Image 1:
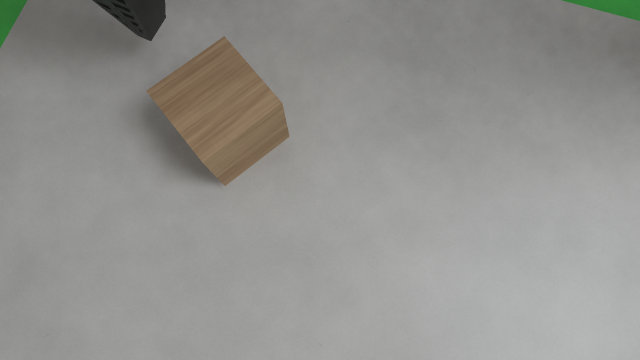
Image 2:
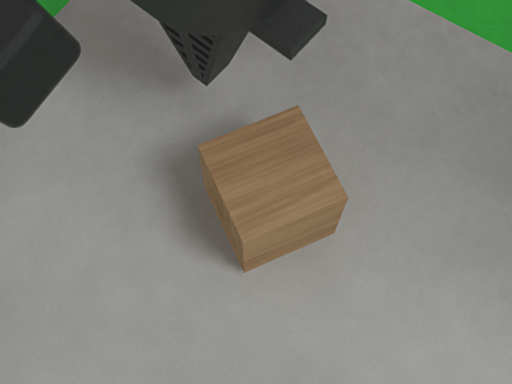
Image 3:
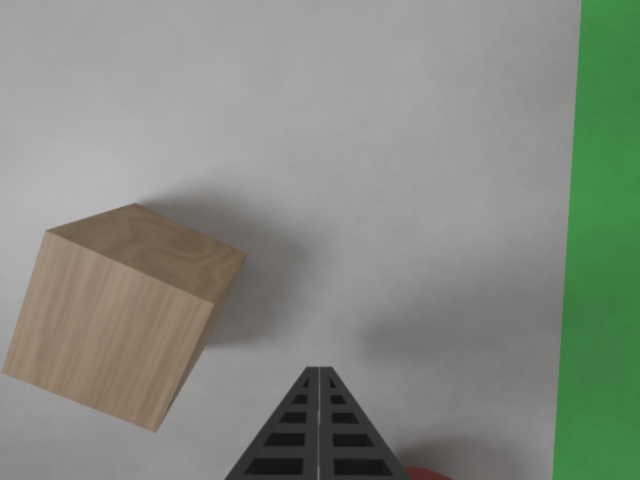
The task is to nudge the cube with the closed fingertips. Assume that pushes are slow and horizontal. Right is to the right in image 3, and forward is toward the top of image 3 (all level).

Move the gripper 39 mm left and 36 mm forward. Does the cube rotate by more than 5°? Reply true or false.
true

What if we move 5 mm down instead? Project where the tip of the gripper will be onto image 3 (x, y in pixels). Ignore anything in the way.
(319, 377)

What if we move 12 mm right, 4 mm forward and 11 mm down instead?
(353, 357)
